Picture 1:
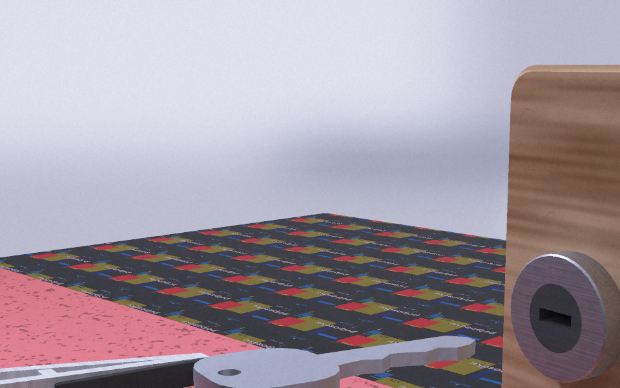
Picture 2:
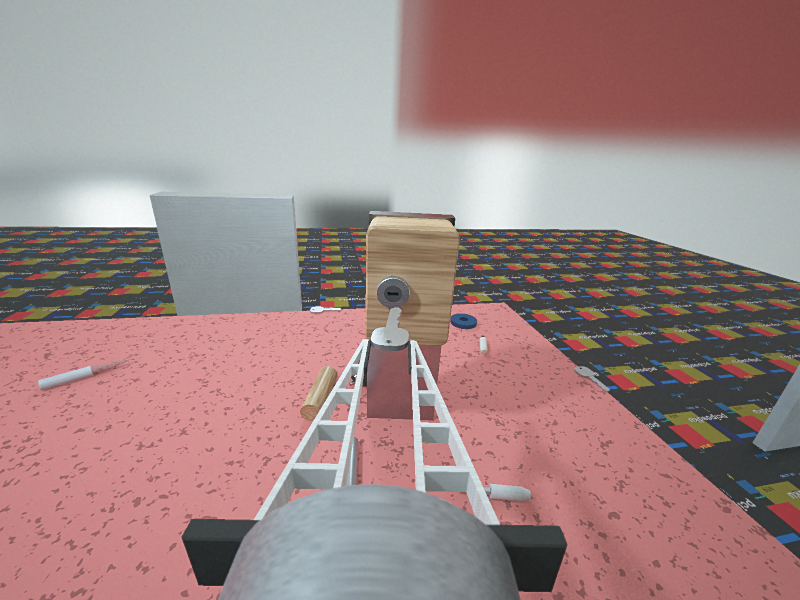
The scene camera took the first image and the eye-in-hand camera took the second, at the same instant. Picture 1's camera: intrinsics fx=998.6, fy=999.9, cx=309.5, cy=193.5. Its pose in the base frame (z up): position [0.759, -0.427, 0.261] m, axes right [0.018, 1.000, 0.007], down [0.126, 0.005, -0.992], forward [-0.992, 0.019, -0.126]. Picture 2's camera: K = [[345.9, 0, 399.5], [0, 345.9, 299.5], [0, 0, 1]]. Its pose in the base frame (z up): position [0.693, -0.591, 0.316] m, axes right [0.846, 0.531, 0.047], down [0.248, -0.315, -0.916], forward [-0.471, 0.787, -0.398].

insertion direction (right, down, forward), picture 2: [0.01, -0.40, 0.92]

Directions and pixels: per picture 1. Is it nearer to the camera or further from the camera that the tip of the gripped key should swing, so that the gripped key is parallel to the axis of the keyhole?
further

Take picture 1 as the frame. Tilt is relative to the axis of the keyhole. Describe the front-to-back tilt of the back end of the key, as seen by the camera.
Leaning away from the camera
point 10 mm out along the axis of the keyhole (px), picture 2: x=392, y=298
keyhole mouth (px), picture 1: x=554, y=318
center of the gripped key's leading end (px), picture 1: x=471, y=345
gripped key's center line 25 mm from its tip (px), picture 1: x=360, y=362

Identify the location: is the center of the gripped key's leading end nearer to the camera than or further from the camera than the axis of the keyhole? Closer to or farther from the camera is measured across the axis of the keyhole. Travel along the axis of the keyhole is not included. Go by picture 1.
nearer

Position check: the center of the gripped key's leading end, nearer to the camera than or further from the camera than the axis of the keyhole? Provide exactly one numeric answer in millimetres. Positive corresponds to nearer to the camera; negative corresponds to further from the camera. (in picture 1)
3
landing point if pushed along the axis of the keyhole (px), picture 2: x=397, y=295
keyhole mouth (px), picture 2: x=393, y=293
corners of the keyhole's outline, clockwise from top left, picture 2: x=387, y=292, x=398, y=292, x=398, y=295, x=387, y=295
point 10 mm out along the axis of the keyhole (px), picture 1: x=520, y=324
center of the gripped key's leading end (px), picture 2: x=396, y=309
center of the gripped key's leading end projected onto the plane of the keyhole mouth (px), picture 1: x=566, y=326

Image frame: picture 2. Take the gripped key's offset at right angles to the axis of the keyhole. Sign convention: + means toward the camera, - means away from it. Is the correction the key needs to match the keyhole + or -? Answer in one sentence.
The correction is +.
